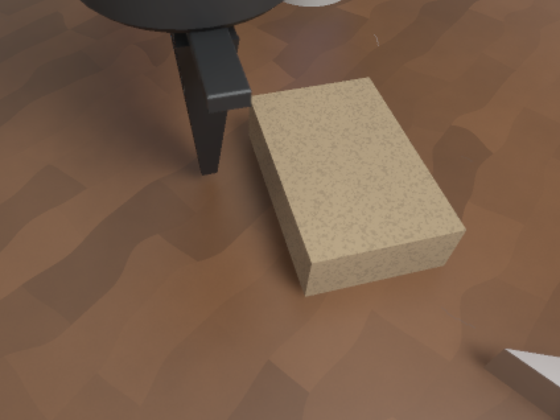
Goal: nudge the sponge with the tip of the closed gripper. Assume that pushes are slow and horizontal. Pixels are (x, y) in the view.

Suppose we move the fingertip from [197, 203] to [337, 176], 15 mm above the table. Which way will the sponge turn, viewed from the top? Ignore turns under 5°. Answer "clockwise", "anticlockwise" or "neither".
neither
